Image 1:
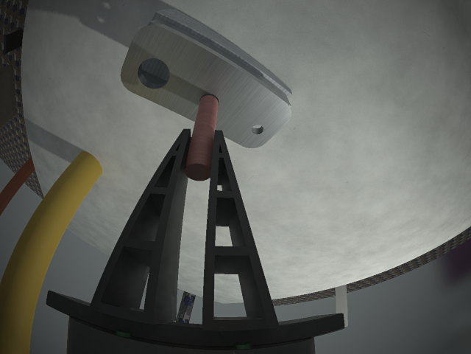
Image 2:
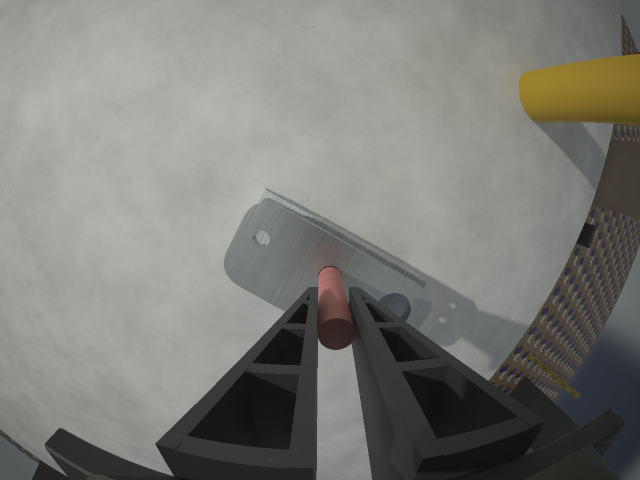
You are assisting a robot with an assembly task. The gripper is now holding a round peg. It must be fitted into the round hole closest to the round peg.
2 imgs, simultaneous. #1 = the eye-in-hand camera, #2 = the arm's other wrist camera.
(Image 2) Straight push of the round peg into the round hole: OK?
Yes. It's lined up and straight, so slide it straight in.
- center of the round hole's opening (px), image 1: (209, 102)
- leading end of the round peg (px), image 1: (208, 103)
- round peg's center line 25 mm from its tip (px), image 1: (205, 124)
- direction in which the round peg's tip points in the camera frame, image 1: [-0.02, -0.78, 0.63]
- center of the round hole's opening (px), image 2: (330, 277)
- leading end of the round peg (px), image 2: (330, 277)
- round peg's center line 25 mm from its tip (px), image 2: (332, 294)
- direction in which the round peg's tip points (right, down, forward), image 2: [0.00, -0.18, 0.98]
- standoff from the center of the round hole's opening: 1 mm
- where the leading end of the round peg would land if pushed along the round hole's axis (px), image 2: (330, 277)
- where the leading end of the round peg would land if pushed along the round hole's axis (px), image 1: (209, 102)
